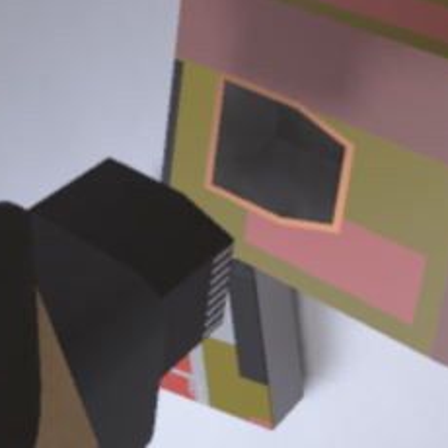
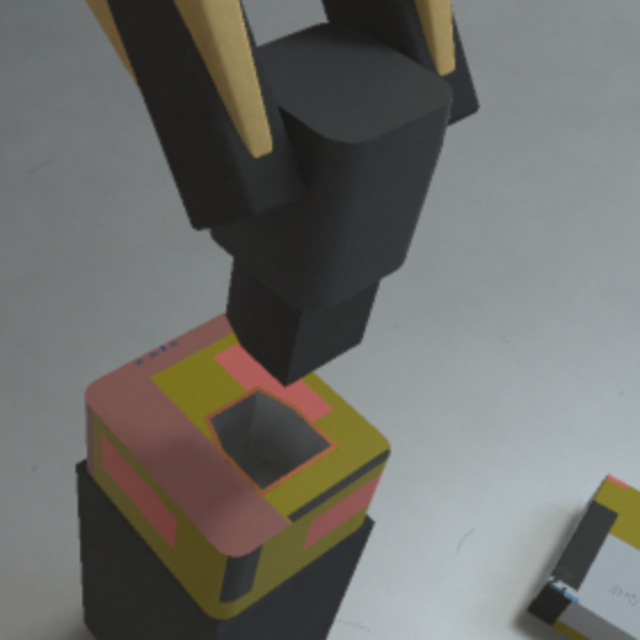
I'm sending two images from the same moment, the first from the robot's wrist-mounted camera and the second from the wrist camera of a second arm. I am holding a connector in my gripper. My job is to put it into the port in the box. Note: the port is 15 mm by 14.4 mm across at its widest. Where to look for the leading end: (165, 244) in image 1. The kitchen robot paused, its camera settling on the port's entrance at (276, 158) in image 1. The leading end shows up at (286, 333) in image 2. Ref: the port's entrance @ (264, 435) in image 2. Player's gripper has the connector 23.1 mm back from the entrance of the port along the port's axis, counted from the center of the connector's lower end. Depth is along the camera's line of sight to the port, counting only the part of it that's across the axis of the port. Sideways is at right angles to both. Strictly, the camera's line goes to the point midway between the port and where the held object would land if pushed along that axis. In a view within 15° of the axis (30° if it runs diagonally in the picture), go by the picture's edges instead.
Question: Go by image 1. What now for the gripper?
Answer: It's lined up and straight, so slide it straight in.
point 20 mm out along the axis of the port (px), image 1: (181, 232)
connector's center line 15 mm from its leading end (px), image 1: (74, 314)
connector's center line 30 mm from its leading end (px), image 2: (326, 148)
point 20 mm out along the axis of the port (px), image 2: (283, 348)
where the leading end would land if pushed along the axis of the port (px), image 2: (265, 435)
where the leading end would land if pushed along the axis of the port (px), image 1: (276, 158)
